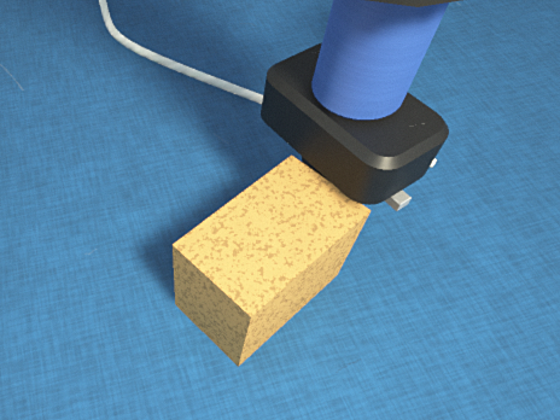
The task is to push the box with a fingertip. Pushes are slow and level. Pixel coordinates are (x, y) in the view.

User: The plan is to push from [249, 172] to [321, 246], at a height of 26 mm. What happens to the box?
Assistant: It slides, and turns clockwise by about 50° (seen from above).
